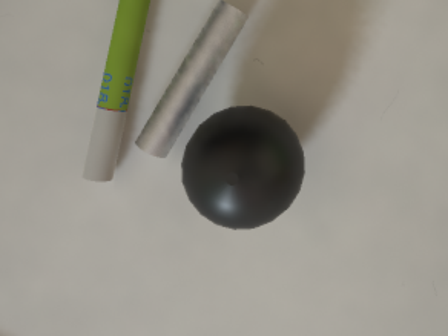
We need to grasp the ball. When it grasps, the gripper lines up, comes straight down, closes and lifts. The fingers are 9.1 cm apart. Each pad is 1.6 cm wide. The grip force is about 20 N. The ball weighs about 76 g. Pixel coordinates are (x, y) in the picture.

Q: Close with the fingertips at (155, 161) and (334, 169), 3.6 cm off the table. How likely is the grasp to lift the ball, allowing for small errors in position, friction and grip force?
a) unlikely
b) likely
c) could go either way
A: b
